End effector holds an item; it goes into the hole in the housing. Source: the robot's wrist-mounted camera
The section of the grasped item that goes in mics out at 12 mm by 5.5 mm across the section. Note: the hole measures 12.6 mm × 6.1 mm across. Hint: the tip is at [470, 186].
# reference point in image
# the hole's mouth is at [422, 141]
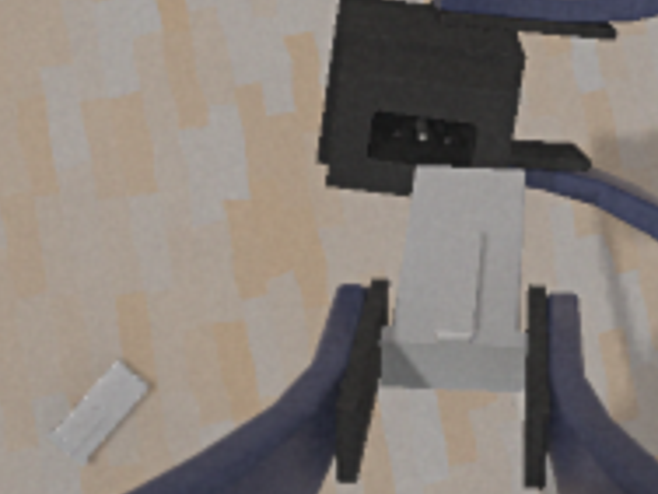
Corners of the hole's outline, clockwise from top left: [373, 110], [479, 124], [471, 172], [366, 158]
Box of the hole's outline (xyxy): [366, 110, 479, 172]
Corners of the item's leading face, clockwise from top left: [415, 163], [525, 168], [523, 208], [416, 203]
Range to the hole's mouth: 16.3 cm
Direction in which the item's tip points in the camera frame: [0.01, -0.56, 0.83]
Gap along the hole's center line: 12.3 mm
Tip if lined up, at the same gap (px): [425, 178]
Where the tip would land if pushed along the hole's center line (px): [464, 149]
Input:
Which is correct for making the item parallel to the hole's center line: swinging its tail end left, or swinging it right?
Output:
Right
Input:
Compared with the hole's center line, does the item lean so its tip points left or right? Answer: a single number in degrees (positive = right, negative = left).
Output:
8
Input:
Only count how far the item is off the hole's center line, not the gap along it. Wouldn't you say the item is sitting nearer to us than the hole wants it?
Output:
No
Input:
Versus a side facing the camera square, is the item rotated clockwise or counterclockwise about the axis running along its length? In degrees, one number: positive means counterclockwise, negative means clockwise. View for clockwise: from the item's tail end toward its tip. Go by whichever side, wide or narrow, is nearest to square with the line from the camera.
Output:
3
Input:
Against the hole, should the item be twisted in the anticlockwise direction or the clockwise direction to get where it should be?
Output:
clockwise
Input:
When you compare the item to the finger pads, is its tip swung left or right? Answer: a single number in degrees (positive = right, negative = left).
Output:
0
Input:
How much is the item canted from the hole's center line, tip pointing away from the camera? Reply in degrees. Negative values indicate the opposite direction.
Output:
-17
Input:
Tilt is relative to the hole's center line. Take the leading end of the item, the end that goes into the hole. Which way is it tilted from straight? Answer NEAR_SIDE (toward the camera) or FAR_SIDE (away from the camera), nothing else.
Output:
NEAR_SIDE
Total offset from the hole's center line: 5.1 mm
